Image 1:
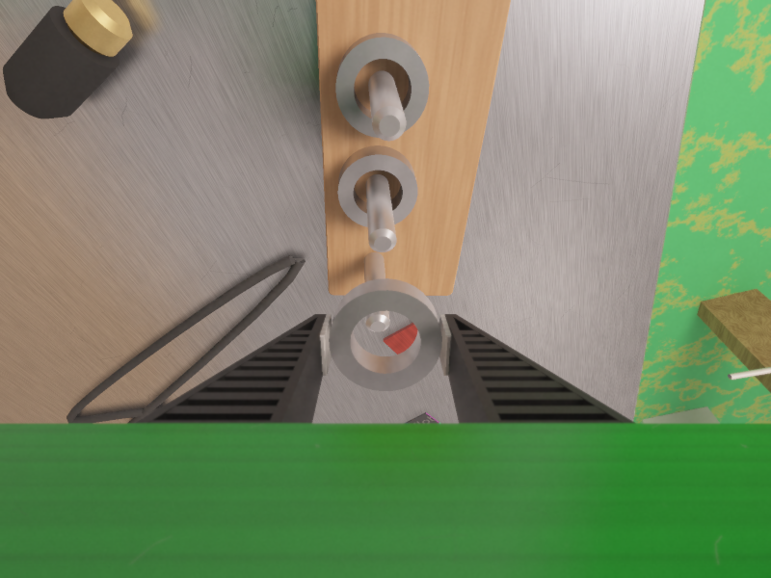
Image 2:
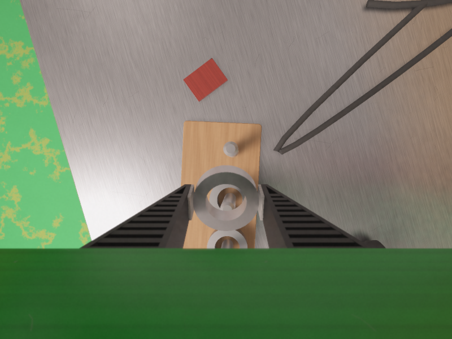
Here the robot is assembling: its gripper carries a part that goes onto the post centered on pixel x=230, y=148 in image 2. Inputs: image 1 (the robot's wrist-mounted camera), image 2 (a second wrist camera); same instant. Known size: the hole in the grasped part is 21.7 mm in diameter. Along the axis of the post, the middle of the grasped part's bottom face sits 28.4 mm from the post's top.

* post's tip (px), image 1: (378, 326)
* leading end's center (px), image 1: (385, 327)
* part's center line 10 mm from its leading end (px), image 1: (385, 342)
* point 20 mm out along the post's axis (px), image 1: (380, 362)
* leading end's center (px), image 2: (226, 193)
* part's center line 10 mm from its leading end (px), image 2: (226, 202)
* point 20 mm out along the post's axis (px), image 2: (229, 147)
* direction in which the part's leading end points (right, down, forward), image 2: [0.00, -0.35, 0.94]
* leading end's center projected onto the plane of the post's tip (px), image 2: (228, 188)
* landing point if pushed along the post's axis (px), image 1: (381, 276)
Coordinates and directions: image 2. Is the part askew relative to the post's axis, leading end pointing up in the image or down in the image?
up
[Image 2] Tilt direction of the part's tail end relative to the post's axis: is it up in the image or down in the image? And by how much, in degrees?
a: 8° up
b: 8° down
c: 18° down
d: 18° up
c
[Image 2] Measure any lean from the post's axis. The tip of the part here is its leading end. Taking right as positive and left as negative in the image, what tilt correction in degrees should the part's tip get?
3°
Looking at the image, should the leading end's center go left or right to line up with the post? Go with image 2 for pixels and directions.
right
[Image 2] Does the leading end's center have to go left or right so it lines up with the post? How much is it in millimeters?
right, 1.6 mm
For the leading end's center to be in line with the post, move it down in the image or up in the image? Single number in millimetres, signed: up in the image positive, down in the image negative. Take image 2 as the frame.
26.9
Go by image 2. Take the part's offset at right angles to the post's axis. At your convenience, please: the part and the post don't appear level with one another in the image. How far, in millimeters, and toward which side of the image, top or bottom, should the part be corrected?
Toward the top, 26.9 mm
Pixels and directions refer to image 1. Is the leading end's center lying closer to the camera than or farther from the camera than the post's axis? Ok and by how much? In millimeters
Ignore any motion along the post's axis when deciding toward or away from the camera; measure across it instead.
closer, 26.8 mm
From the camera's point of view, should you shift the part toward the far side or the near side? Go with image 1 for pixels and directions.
The far side
